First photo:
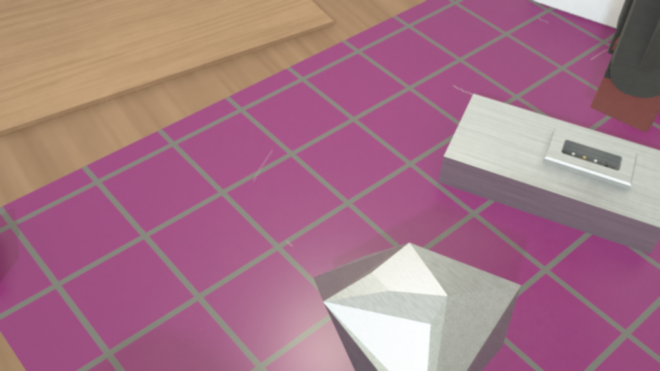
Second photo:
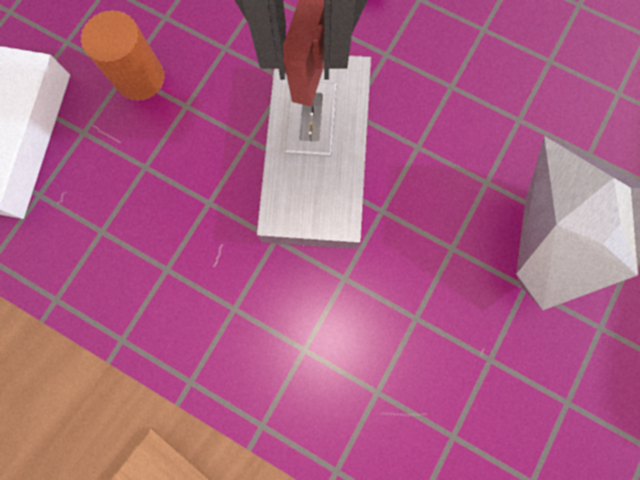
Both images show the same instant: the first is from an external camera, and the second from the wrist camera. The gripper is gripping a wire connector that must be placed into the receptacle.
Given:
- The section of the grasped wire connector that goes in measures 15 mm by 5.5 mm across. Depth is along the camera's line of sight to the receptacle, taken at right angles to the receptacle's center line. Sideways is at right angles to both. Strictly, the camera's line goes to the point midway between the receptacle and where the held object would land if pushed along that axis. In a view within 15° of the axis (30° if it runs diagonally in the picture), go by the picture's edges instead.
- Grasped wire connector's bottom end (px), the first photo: [620, 115]
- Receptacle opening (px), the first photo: [591, 154]
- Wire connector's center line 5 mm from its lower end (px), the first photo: [628, 99]
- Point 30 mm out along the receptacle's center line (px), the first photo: [631, 65]
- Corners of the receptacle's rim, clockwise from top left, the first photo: [565, 139], [622, 156], [619, 171], [560, 152]
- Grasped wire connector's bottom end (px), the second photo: [309, 80]
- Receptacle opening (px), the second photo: [311, 116]
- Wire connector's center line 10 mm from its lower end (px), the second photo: [306, 55]
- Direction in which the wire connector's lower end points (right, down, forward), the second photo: [0.05, 0.23, 0.97]
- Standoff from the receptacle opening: 15.1 mm
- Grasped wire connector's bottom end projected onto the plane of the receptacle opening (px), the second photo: [311, 108]
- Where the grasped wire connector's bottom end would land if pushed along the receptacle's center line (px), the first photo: [601, 157]
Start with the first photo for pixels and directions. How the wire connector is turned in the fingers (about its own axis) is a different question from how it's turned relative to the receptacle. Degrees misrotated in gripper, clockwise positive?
+16°
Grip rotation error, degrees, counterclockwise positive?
-16°
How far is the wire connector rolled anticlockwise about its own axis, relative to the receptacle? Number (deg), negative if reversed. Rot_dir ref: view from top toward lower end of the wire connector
-12
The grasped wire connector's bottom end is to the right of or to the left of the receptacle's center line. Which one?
Right
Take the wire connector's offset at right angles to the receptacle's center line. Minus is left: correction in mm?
-2.6 mm
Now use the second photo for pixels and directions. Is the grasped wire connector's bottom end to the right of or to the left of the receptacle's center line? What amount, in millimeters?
0.3 mm right
